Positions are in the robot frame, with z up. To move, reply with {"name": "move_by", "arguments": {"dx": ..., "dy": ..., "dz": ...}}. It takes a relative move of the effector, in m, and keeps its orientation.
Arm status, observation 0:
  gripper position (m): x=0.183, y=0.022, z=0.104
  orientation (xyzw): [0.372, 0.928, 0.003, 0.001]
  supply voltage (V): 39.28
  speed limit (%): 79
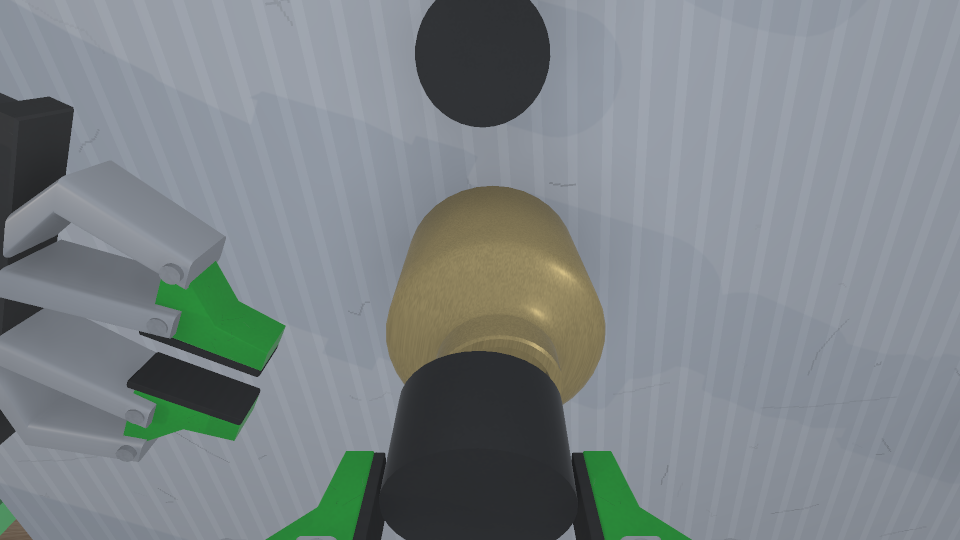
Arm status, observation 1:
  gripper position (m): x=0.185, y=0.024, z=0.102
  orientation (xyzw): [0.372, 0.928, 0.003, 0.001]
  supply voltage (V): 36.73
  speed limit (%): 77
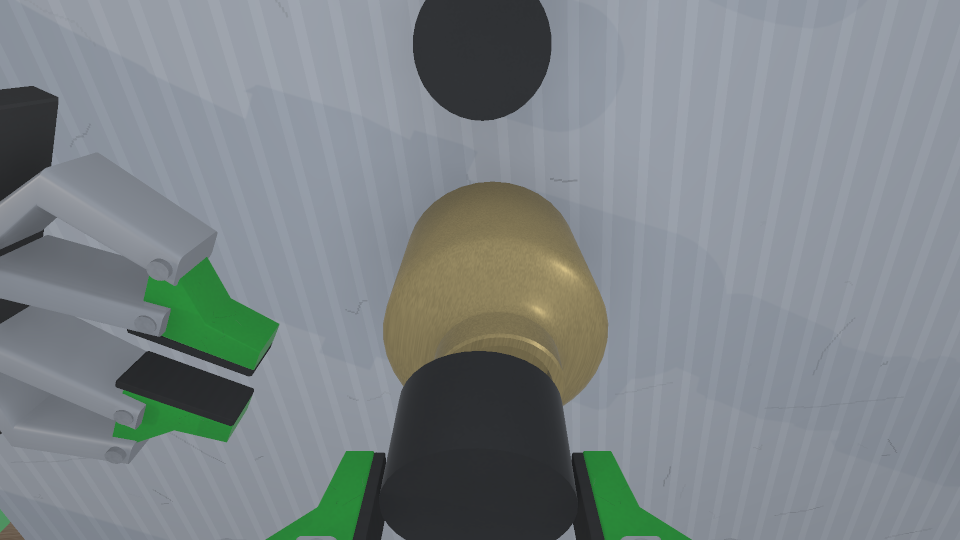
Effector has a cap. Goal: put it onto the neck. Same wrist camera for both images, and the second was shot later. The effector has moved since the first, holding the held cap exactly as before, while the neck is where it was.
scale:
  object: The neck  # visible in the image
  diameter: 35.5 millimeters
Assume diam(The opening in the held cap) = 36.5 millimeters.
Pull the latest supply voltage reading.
36.73 V
